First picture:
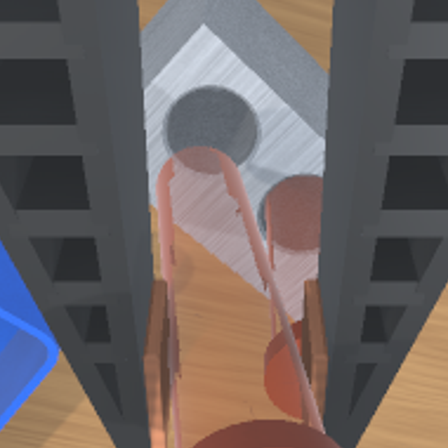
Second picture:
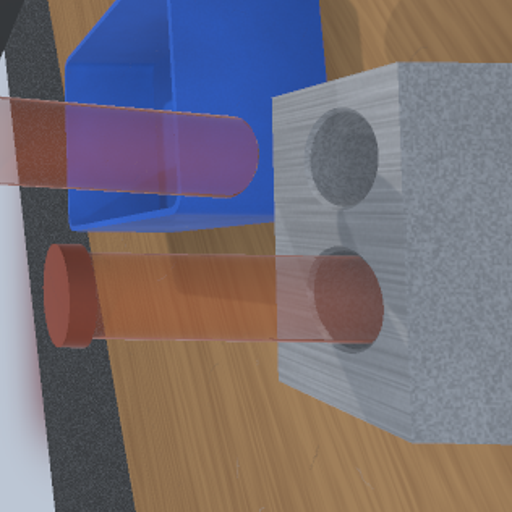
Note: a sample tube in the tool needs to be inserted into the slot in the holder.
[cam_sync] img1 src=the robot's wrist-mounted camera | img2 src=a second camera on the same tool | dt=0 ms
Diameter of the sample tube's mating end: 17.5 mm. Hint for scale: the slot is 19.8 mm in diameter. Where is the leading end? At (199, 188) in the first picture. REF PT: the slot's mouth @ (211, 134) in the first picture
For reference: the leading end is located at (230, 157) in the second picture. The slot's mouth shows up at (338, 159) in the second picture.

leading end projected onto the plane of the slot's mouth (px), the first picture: (202, 142)
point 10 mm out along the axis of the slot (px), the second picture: (289, 158)
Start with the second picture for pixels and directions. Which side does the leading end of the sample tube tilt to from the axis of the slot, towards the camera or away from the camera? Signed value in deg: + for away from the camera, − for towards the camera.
+10
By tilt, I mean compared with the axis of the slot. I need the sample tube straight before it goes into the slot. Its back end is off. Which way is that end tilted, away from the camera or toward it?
Toward the camera.
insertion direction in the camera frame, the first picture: [0.00, -0.68, 0.73]
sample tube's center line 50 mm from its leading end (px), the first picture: (220, 296)
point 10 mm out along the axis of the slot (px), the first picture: (210, 155)
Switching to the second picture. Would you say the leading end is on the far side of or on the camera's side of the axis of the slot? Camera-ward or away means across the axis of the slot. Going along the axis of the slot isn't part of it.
far side
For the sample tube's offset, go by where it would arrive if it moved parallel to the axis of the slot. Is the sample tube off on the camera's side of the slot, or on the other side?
the other side
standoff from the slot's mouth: 21 mm
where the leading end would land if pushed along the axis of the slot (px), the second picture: (328, 158)
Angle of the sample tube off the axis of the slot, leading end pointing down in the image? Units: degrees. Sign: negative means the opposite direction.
+3
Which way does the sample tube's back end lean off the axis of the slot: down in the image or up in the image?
up
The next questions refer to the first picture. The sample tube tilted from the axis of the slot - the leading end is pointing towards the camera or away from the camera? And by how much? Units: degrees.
away, 10°
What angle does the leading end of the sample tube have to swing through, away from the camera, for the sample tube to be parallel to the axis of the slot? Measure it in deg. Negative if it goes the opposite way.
-10
